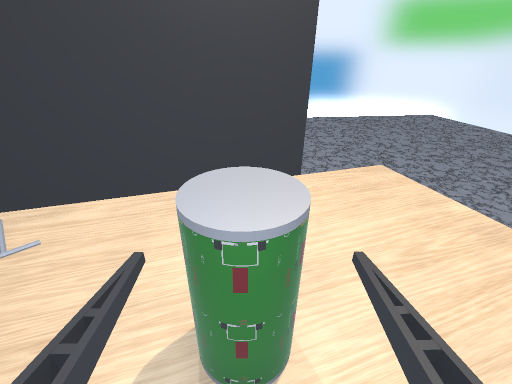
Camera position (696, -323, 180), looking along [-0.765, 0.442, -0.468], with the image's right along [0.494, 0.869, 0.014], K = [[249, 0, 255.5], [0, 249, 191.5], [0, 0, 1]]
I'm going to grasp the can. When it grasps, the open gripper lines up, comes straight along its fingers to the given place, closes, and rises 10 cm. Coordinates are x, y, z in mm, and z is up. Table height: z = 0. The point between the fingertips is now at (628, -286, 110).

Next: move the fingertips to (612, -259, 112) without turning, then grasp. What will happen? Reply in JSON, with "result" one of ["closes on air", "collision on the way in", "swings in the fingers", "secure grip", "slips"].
{"result": "collision on the way in"}

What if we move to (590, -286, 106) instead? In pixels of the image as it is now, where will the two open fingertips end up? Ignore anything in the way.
(134, 218) and (294, 218)

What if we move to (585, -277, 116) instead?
(147, 193) and (303, 193)

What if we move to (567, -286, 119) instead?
(125, 179) and (271, 180)

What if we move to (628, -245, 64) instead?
(239, 295) and (387, 294)
